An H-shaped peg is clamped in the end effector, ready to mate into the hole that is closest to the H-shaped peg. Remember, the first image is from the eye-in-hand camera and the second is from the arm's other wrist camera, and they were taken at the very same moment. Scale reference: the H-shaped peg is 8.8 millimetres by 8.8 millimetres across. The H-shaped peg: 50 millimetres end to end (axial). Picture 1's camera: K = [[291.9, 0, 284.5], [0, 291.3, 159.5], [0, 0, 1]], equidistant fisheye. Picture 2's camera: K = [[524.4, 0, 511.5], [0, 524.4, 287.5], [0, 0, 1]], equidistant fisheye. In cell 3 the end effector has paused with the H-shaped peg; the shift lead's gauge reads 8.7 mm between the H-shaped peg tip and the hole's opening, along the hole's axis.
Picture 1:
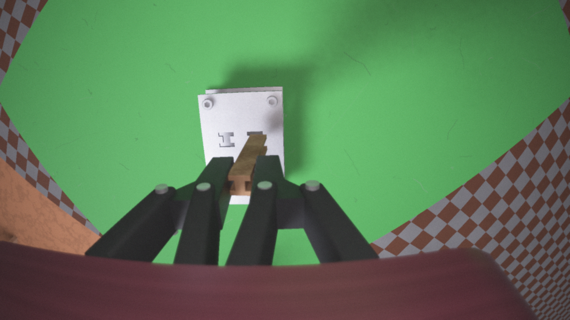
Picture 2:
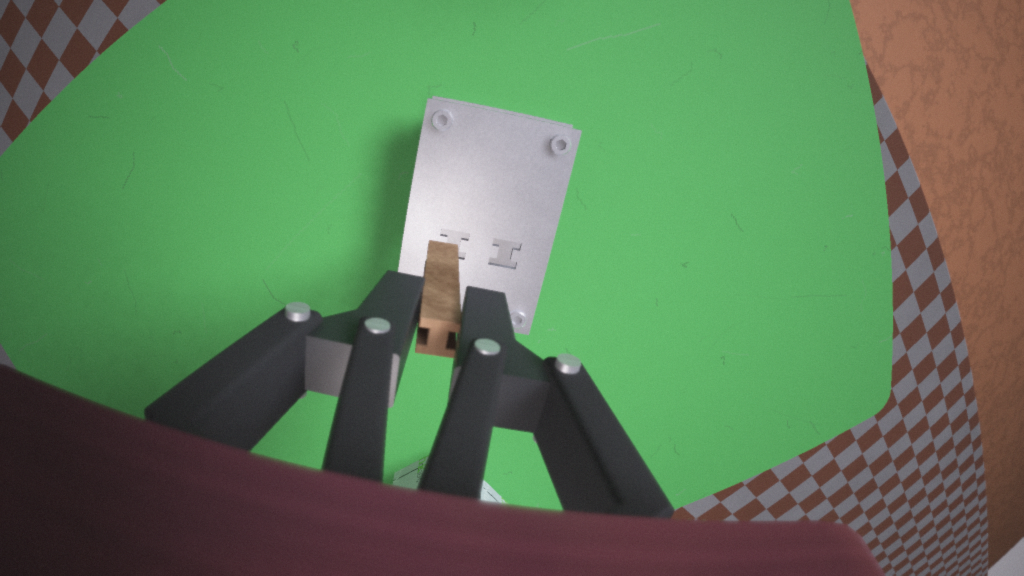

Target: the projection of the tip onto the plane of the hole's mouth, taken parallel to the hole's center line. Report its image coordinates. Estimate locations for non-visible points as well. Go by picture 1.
(260,136)

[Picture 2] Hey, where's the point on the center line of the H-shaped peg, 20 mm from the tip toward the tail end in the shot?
(439,282)

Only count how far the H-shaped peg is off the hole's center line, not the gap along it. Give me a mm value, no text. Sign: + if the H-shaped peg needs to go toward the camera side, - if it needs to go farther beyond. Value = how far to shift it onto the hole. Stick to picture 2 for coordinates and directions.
1.2

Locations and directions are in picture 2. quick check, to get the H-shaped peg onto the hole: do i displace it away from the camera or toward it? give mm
toward the camera, 1.2 mm

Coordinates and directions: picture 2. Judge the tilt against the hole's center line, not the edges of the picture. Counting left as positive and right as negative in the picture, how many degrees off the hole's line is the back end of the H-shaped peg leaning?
-3°

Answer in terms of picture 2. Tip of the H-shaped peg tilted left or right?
Left

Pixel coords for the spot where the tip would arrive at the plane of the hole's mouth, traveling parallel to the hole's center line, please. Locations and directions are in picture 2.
(443,246)

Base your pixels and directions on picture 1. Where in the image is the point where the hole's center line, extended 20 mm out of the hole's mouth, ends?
(251,151)

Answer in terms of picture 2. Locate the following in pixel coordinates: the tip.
(441,255)

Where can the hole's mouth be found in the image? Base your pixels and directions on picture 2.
(453,244)

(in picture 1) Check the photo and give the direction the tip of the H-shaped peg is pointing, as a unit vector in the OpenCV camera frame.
[0.07, -0.39, 0.92]

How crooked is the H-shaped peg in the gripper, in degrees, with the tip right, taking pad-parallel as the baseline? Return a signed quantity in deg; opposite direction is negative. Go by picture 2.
-5

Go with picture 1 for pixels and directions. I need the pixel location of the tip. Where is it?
(258,142)

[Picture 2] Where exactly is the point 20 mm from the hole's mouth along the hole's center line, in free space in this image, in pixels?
(449,267)

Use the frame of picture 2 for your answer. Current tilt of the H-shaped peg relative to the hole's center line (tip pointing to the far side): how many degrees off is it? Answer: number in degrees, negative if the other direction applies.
0

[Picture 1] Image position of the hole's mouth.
(255,138)

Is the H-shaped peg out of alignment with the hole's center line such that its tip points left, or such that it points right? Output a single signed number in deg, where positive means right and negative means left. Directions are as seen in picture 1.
3
